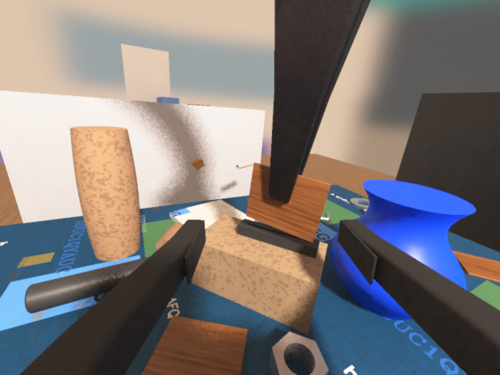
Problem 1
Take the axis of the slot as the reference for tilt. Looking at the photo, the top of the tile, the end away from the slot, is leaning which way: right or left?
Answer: right
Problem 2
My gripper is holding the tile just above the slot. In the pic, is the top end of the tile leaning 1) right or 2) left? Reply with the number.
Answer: 1
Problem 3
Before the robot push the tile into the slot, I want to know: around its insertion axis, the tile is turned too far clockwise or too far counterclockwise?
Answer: Too far clockwise
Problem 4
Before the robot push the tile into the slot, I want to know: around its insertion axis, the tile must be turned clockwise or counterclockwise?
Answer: Counterclockwise
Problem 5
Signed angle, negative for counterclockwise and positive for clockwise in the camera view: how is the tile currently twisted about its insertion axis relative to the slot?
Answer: 4°
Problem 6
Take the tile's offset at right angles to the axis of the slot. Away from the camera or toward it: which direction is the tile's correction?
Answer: Away from the camera.
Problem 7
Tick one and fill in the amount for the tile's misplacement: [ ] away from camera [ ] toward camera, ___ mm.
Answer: Toward camera, 11.1 mm
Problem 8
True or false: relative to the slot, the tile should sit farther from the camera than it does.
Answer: True
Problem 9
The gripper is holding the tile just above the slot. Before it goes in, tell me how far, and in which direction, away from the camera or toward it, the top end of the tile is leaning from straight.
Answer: 3 degrees, toward the camera
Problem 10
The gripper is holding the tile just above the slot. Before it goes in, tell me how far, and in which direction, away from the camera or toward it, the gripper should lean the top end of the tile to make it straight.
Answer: 3 degrees, away from the camera
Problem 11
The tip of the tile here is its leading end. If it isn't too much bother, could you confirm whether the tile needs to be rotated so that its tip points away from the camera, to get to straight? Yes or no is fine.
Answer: No
